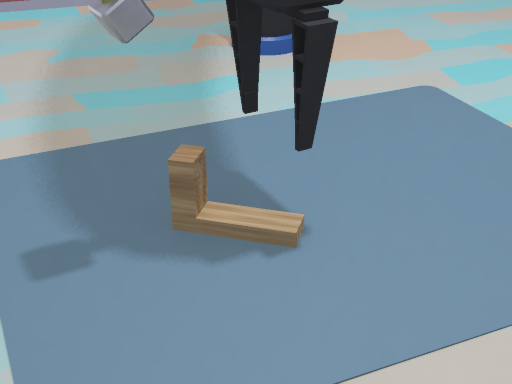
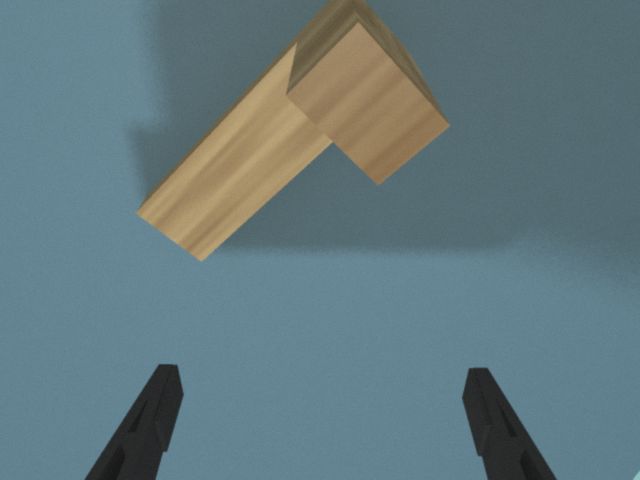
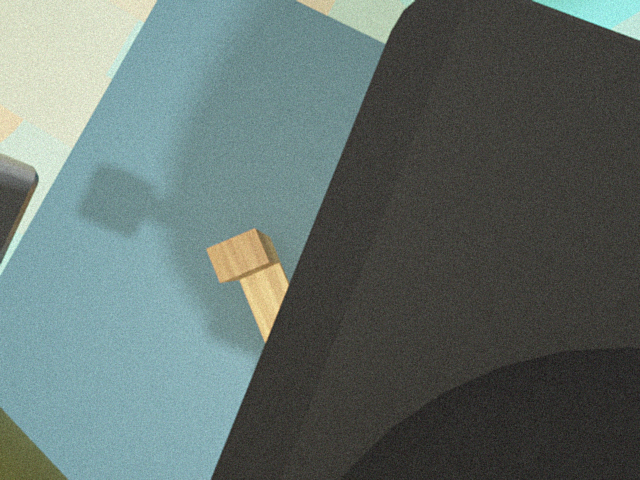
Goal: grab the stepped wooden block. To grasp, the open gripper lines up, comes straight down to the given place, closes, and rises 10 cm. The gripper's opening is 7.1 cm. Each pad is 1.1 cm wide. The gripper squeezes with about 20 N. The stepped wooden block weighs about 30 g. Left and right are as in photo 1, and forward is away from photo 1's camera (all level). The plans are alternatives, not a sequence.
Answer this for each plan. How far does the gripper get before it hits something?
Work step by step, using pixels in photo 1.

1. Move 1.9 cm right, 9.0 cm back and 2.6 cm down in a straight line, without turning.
Path of the gripper's tip: (275, 129) to (308, 224)
Height above the table: 6.3 cm to 3.7 cm
Nothing is in the way.
Answer: All the way

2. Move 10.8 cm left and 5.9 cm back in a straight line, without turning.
Path of the gripper's tip: (275, 129) to (112, 166)
Height above the table: 6.3 cm to 6.3 cm
Nothing is in the way.
Answer: All the way
